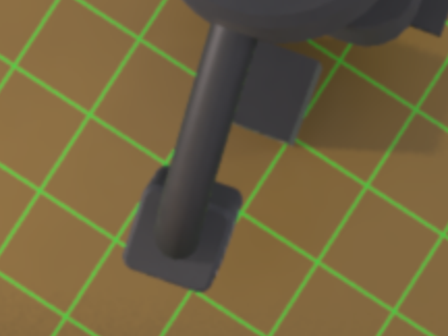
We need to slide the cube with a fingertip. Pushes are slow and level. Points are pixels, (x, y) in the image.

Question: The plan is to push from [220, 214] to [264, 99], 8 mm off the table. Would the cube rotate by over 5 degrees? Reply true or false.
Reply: false
